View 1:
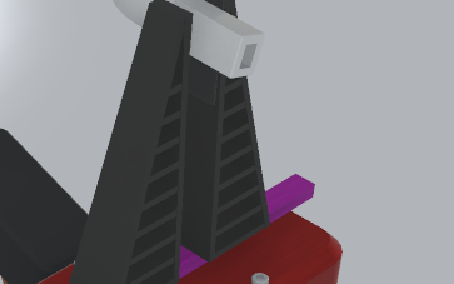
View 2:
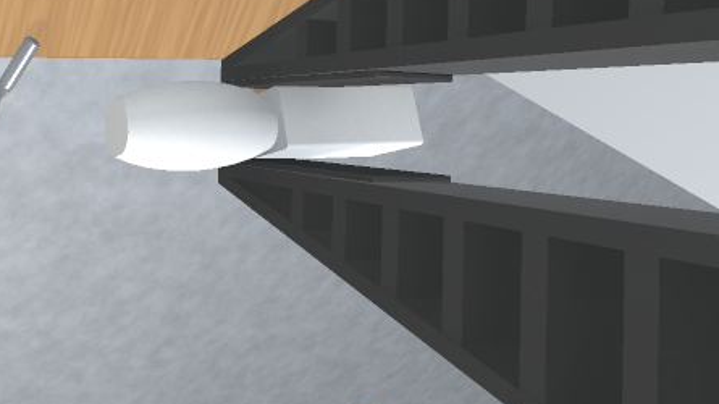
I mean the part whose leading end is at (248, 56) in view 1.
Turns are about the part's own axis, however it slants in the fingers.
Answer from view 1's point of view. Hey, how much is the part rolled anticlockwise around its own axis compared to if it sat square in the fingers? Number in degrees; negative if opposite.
-14

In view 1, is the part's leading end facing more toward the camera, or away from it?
toward

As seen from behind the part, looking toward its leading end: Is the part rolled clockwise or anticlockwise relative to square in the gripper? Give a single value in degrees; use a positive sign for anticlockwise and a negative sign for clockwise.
+14

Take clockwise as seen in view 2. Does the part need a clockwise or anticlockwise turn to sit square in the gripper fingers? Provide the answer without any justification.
clockwise
